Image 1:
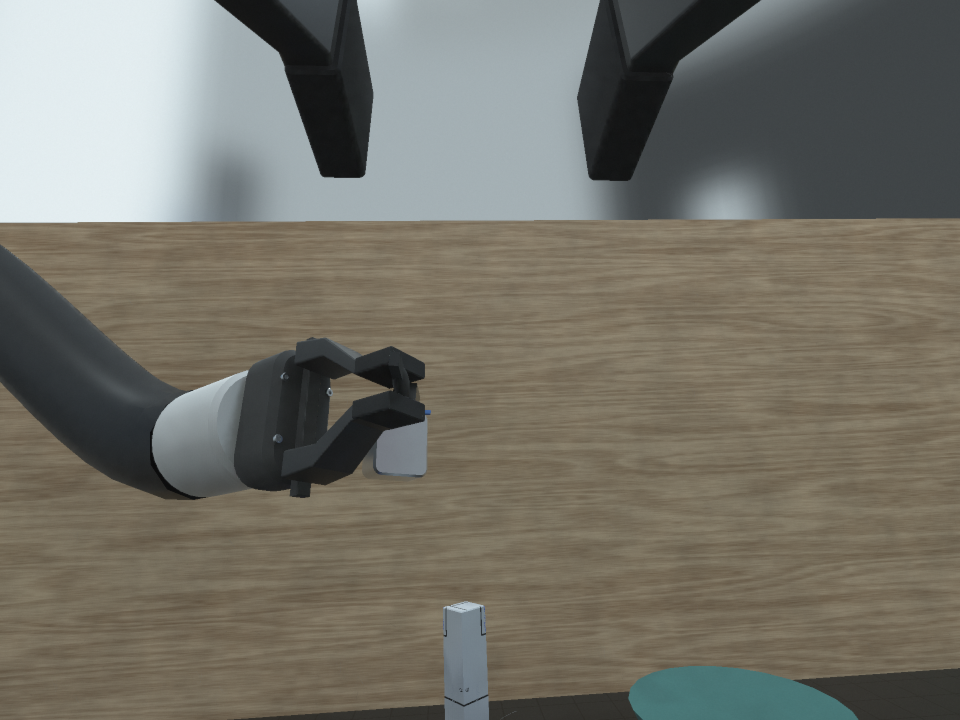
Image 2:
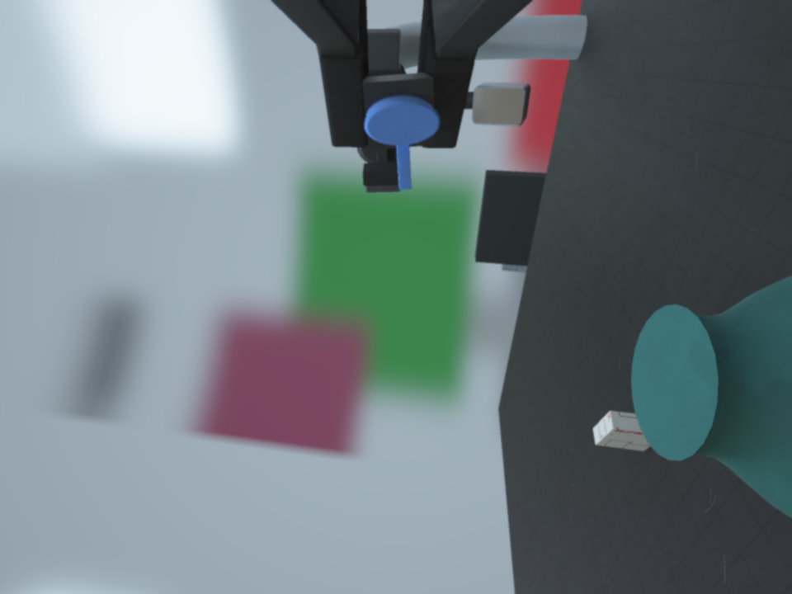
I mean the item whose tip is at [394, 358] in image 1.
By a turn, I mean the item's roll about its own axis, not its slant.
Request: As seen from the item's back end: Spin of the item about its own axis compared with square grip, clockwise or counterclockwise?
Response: counterclockwise

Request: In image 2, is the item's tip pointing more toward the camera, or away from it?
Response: away

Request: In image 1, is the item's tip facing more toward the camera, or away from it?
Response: toward
